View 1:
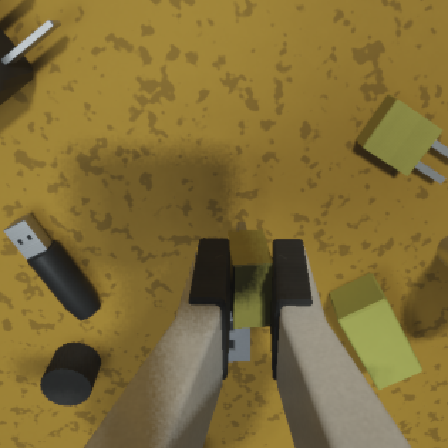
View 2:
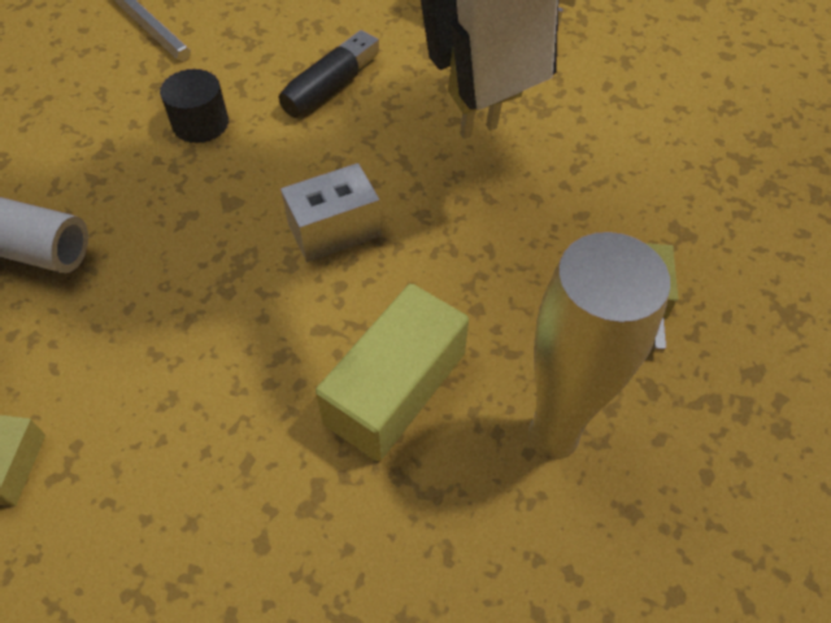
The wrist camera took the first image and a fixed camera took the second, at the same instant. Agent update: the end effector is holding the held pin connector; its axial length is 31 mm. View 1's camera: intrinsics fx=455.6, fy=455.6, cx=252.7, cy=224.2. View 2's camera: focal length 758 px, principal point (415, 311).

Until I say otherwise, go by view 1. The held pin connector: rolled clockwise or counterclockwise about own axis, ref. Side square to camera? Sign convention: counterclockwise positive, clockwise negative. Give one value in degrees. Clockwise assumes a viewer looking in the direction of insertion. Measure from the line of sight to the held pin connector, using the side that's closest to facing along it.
-10
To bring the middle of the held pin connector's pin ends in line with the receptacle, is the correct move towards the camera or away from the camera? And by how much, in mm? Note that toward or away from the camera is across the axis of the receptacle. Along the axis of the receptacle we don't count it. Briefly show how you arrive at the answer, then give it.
View 1: tip at (240, 238), receptacle at (228, 336)
View 2: tip at (478, 130), receptacle at (329, 194)
Let g be the gap along the axis, d the offset away from view 1's camera, and s the offset to the right in view 1
s ≈ 4.6 mm
In view 1 it looks -27.4 mm out along the axis: 0.63 g + 0.78 d - 0.02 s = -27.4
In view 2 it looks 12.4 mm out along the axis: 0.68 g - 0.21 d - 0.7 s = 12.4
Solving: g = 9.7 mm, d = -42.9 mm
Answer: away, 42.9 mm
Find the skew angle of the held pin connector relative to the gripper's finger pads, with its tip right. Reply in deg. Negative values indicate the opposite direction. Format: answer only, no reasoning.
-7
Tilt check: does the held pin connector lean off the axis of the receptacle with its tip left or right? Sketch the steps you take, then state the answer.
Tip at (240, 238)
30 mm back along its center line: (252, 294)
If it were straight, that would be at (244, 297)
The difference has a component of 7.9 px right
At about 4.35 px/mm, that's 7.9 / 4.35 = 1.8 mm
Its rear end leans asin(1.8 / 30) = 3° that way, so its tip points left
Answer: left
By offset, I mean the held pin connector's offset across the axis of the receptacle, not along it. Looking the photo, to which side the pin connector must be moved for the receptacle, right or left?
Left
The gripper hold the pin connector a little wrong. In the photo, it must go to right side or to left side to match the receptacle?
Left side
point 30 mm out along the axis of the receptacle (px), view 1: (229, 403)
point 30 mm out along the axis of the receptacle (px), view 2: (318, 109)
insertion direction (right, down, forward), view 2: [-0.01, 0.55, 0.83]
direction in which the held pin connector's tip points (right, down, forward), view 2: [-0.05, 0.51, 0.86]
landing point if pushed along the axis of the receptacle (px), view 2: (476, 156)
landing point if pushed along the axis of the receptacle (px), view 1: (240, 224)
